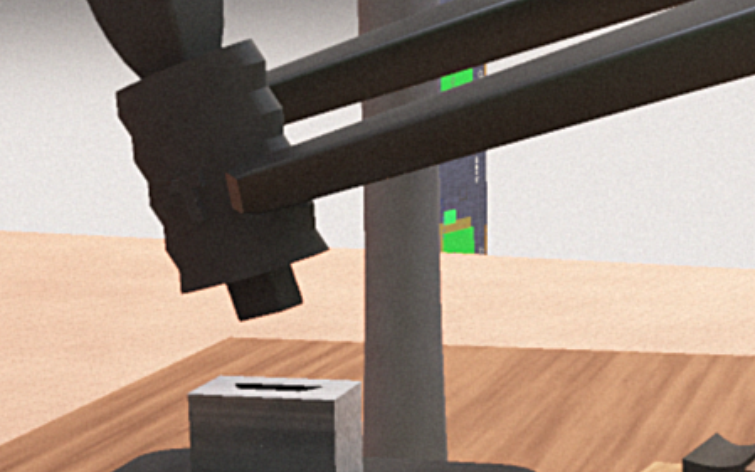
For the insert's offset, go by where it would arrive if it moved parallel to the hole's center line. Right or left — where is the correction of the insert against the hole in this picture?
Right
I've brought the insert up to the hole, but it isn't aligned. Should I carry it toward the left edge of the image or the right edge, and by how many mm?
The right edge, 1 mm
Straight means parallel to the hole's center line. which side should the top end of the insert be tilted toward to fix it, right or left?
right
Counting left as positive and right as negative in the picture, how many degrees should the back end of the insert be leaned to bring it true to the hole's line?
-17°
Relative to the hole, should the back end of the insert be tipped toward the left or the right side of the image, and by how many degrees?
Toward the right side, 17 degrees
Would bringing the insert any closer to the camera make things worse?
Yes
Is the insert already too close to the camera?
Yes
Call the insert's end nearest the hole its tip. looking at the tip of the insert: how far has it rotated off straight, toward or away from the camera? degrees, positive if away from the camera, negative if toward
-4°
